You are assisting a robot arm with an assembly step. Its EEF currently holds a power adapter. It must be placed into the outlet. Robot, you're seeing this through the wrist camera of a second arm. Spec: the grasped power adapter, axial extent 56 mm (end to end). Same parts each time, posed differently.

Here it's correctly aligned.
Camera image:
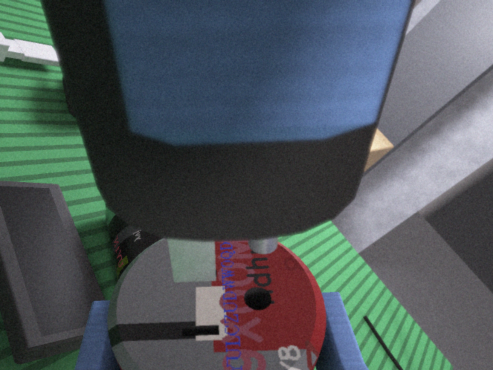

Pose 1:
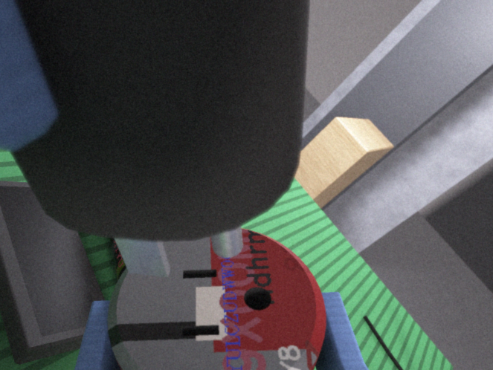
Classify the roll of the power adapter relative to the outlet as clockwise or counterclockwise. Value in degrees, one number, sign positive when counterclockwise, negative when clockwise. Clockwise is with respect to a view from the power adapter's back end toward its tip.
-14

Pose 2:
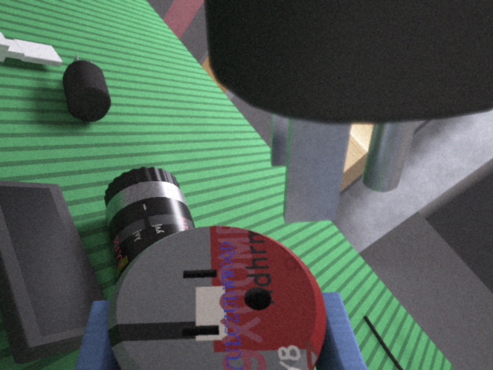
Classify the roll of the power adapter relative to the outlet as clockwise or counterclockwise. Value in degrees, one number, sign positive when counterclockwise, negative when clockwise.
0
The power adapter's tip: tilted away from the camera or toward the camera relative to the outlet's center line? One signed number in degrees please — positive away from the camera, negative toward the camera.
-3

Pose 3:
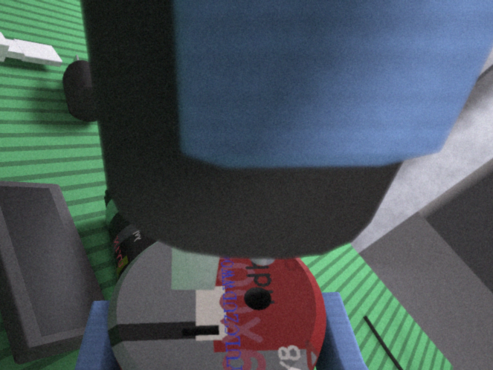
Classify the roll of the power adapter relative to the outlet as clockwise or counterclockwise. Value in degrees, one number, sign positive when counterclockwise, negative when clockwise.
0
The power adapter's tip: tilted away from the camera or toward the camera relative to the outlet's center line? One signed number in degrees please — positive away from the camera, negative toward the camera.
1

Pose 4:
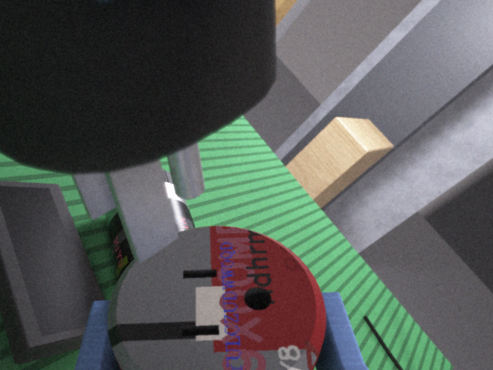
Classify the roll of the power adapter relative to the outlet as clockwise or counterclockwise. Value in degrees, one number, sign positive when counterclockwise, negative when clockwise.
40
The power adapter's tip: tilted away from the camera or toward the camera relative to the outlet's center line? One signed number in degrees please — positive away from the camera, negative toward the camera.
-4

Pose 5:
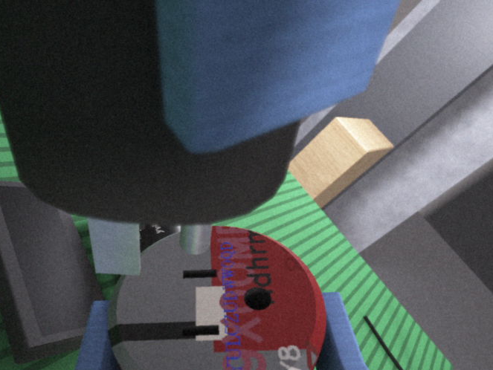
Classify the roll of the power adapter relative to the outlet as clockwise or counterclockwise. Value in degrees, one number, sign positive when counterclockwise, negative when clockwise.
-2
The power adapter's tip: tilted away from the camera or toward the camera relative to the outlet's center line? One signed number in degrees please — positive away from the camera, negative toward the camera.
-2

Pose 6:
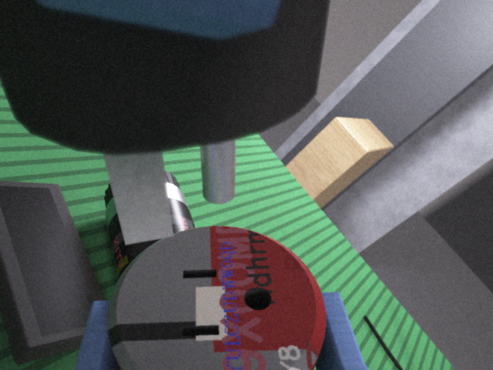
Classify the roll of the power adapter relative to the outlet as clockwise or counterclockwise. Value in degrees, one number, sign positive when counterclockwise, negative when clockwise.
11
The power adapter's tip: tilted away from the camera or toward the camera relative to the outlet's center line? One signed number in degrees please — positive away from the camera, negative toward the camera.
-4
